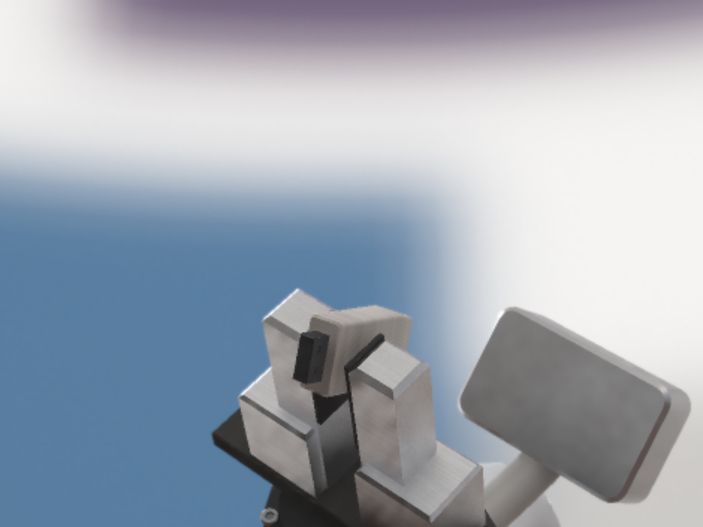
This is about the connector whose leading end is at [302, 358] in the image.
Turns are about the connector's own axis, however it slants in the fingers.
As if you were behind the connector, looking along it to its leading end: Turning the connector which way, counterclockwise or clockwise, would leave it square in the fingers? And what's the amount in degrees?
Counterclockwise, 9.9 degrees
